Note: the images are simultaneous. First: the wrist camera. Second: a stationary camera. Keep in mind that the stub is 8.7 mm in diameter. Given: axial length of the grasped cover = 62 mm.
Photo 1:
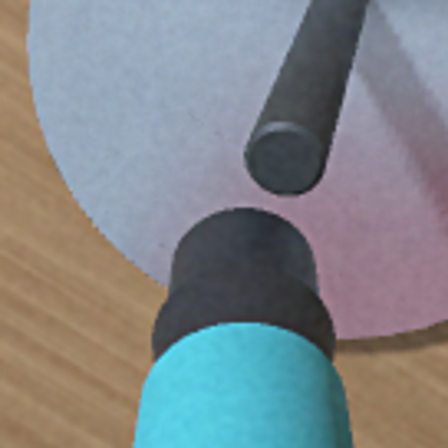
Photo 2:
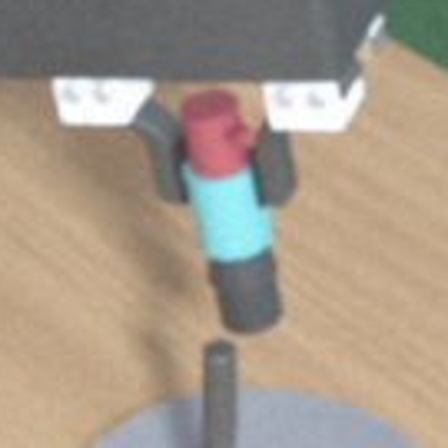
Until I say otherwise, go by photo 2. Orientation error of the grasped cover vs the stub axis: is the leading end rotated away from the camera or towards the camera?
towards
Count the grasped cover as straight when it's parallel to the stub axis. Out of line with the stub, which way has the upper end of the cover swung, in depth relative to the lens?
Away from the lens
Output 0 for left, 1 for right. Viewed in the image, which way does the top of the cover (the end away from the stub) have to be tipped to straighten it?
1
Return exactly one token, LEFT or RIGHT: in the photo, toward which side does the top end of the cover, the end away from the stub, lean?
LEFT
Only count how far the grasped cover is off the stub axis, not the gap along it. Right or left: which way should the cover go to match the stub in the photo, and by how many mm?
Left, 8.1 mm
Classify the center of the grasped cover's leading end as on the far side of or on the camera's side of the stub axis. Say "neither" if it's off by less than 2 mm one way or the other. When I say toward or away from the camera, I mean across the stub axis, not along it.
far side
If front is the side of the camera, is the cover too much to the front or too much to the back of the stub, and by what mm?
Too much to the back, 10.6 mm.
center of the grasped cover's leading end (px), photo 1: [243, 270]
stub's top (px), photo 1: [284, 162]
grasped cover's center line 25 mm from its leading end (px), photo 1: [243, 422]
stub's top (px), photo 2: [219, 348]
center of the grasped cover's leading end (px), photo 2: [252, 317]
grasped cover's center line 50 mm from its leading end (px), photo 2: [216, 146]
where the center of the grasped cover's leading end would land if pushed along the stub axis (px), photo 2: [252, 322]
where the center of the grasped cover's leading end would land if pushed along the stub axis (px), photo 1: [246, 263]
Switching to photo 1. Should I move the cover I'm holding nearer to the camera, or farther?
I should move it nearer.
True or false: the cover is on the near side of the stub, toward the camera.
False
